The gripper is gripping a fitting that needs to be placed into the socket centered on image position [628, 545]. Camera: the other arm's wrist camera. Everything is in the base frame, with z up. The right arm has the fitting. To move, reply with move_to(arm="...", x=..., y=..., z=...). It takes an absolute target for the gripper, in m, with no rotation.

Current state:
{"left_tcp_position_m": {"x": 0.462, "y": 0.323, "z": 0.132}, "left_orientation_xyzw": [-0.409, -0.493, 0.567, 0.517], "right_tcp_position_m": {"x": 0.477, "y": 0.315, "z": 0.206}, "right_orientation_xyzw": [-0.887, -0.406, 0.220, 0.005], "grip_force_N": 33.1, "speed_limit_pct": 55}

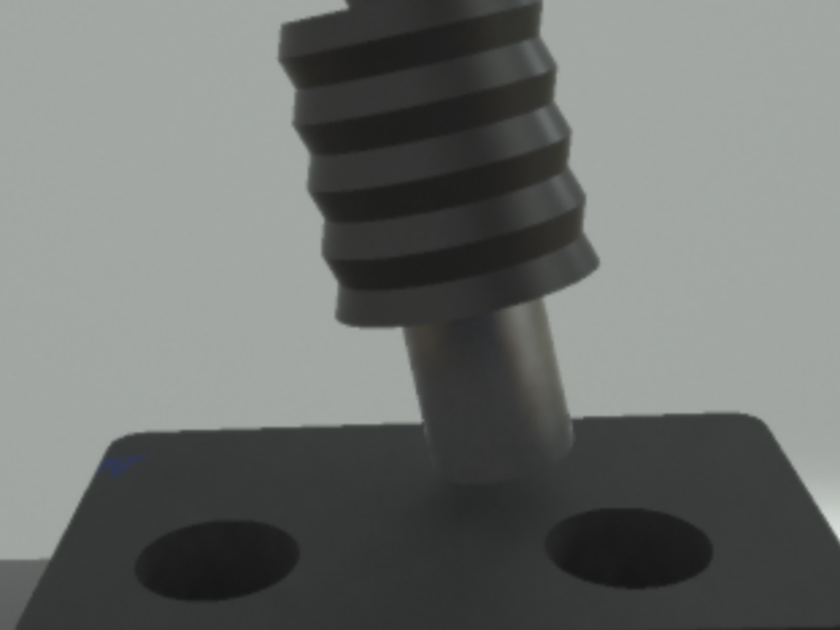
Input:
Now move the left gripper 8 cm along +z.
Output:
move_to(arm="left", x=0.462, y=0.323, z=0.212)
